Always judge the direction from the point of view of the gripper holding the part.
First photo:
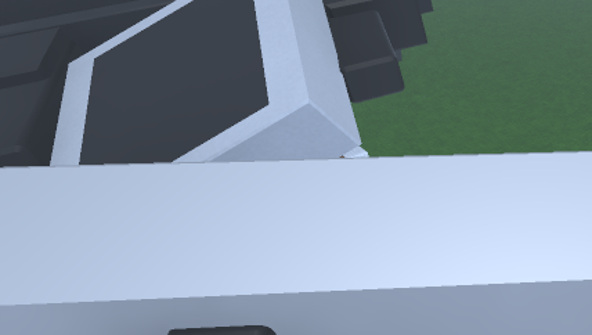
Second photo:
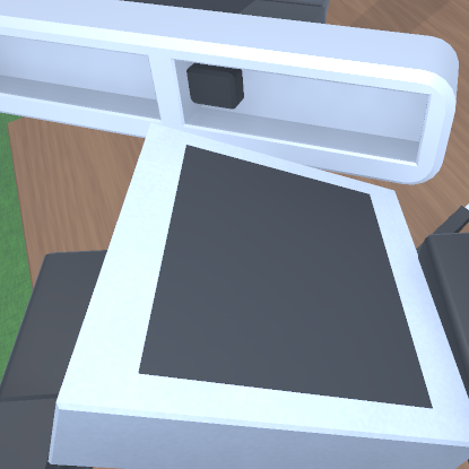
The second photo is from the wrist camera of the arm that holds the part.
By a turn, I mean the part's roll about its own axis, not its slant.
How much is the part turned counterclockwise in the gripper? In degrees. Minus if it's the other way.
-21

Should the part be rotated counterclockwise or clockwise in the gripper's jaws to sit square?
Counterclockwise
